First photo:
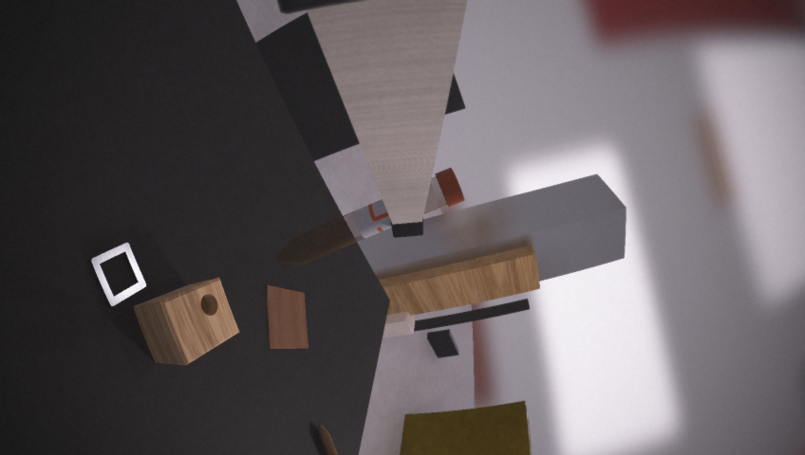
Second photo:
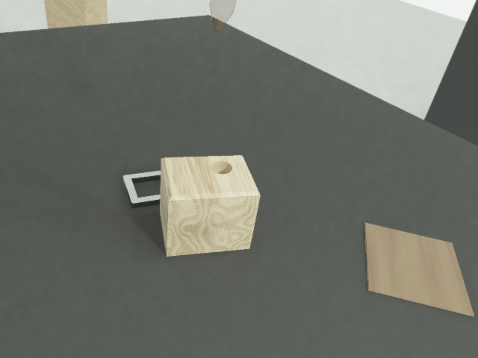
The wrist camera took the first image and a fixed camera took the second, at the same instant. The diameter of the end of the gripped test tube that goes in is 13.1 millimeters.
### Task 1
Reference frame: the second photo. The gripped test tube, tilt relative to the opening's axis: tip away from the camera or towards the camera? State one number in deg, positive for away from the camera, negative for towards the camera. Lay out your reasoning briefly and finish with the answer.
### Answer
Tip at (216, 31)
10 mm back along its center line: (220, 12)
If it were straight, that would be at (218, 12)
The difference has a component of 0.8 px away from the camera
At about 0.51 px/mm, that's 0.8 / 0.51 = 1.6 mm
Its back end leans asin(1.6 / 10) = 9° that way, so its tip points towards the camera
Final answer: -9
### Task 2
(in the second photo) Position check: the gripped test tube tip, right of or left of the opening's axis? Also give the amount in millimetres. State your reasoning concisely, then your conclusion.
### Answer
Tip at (216, 31), opening at (220, 167)
Gap along the axis ≈ 76.4 mm
Pushed straight in, it lands at (204, 151)
Its miss has a component of 17.4 px left
Scale that way ≈ 1.6 px/mm
Offset = 17.4 / 1.6 = 10.9 mm
Final answer: Left, 10.9 mm
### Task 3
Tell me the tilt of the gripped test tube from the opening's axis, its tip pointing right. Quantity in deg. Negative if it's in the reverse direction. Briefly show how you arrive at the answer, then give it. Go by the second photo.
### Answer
Tip at (216, 31)
10 mm back along its center line: (220, 12)
If it were straight, that would be at (218, 12)
The difference has a component of 2.6 px right
At about 1.93 px/mm, that's 2.6 / 1.93 = 1.3 mm
Its back end leans asin(1.3 / 10) = 7° that way, so its tip points left
Final answer: -7
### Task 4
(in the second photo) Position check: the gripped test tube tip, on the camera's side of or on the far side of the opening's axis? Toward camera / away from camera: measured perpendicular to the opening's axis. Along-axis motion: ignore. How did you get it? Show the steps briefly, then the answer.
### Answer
The second photo: tip at (216, 31), opening at (220, 167)
The first photo: tip at (278, 259), opening at (209, 304)
Let g be the gap along the axis, d the offset away from the second photo's camera, and s the offset to the right in the second photo
s ≈ -10.8 mm
In the second photo it looks 71.7 mm out along the axis: 0.83 g + 0.56 d + 0.01 s = 71.7
In the first photo it looks -15.8 mm across the axis (down is positive): -1.0 d + 0.05 s = -15.8
Solving: g = 76.2 mm, d = 15.3 mm
Final answer: Far side
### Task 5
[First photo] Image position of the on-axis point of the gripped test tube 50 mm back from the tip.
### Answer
(369, 220)
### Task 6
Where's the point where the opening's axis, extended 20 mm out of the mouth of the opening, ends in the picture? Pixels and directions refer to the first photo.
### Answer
(227, 301)
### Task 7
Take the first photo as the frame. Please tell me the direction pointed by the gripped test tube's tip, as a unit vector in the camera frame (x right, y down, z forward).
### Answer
[-0.92, 0.37, 0.14]
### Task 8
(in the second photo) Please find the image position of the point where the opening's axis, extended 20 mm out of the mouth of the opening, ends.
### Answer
(224, 139)
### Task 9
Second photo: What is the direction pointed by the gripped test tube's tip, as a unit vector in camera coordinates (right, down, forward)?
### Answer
[-0.26, 0.86, 0.43]
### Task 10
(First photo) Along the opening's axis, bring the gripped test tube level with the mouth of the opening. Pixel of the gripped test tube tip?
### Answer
(193, 281)
